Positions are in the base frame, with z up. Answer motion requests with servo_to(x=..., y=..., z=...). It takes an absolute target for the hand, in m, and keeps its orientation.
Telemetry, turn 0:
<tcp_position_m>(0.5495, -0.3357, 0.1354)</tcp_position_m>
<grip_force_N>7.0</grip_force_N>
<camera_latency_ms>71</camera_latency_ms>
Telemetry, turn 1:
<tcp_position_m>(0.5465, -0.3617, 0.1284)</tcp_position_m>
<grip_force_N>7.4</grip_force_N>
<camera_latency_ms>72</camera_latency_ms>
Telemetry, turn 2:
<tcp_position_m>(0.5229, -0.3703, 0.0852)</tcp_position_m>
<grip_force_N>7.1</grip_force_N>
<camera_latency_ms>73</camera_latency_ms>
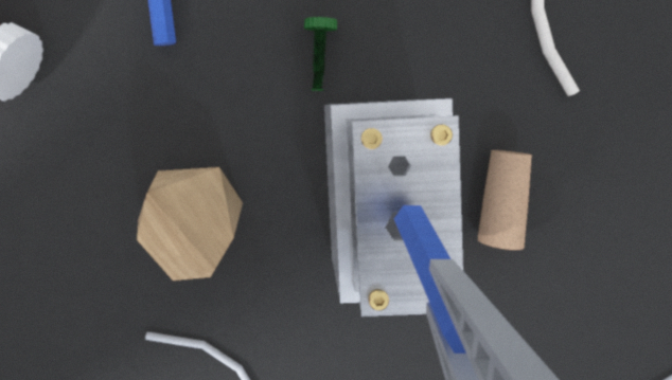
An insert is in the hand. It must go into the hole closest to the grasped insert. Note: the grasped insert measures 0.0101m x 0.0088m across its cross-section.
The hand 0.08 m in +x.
servo_to(x=0.6029, y=-0.3703, z=0.0852)
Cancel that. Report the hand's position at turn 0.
(0.5495, -0.3357, 0.1354)
